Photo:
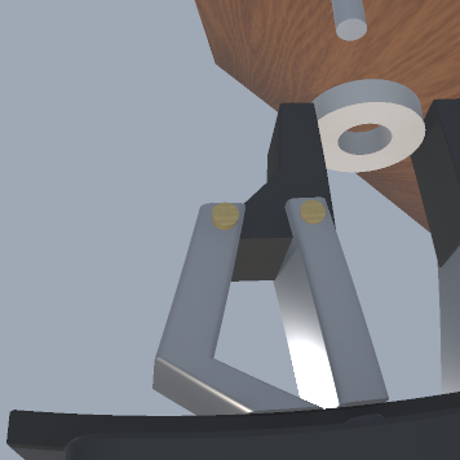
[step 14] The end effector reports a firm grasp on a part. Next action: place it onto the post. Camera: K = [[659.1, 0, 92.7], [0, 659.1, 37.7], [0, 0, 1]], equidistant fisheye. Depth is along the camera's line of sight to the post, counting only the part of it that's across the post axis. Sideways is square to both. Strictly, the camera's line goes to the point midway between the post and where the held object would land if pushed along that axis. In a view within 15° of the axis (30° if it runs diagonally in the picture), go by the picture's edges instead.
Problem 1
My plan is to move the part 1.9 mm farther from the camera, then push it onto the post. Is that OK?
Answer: Not yet. That move goes the wrong way. Shift the part 1.9 mm closer to the camera. Then guide it straight on.
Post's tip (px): [351, 29]
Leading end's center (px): [361, 116]
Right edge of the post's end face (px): [367, 27]
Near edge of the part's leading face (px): [356, 79]
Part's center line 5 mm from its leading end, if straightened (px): [364, 135]
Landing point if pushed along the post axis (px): [349, 35]
